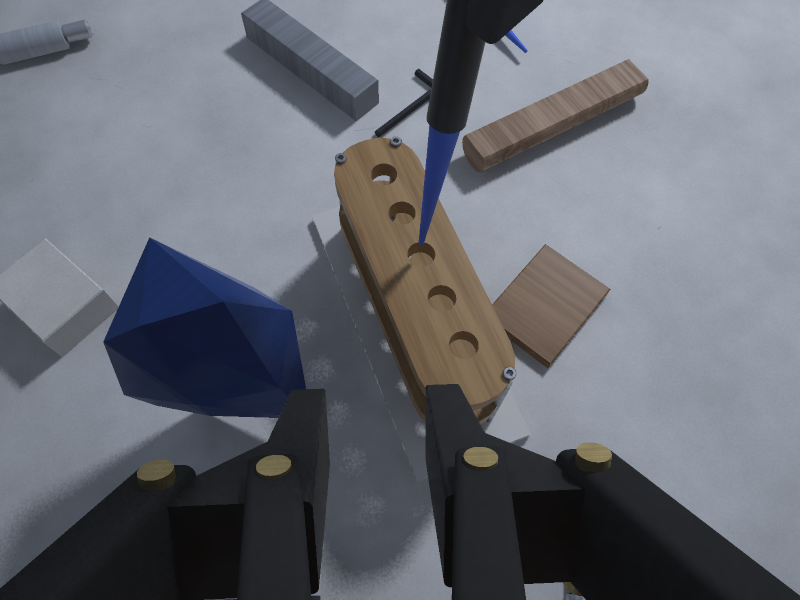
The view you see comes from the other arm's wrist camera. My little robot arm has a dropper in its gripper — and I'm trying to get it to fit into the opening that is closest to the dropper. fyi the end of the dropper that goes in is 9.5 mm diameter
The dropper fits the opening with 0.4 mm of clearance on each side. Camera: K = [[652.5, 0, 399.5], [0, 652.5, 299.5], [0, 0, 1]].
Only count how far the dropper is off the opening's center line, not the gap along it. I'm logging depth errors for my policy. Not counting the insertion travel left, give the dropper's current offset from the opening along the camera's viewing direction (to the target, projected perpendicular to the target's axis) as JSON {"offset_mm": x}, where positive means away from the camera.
{"offset_mm": 1}
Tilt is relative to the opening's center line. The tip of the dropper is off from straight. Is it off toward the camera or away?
toward
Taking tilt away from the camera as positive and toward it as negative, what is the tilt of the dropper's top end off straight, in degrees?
+13°
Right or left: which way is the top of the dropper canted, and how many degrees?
Right, 4 degrees
